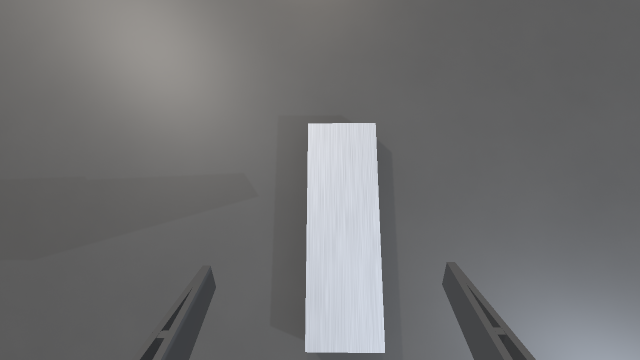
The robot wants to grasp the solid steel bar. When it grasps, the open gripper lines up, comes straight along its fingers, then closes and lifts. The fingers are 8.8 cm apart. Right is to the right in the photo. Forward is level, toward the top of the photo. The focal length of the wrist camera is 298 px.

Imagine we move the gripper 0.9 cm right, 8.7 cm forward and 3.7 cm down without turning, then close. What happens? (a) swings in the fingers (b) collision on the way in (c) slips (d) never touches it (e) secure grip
d

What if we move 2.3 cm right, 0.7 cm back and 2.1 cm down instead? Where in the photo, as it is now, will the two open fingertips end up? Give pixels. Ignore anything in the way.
[280, 289] and [480, 287]

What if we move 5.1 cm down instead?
[248, 268] and [408, 266]

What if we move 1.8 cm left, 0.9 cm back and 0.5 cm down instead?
[171, 298] and [394, 296]
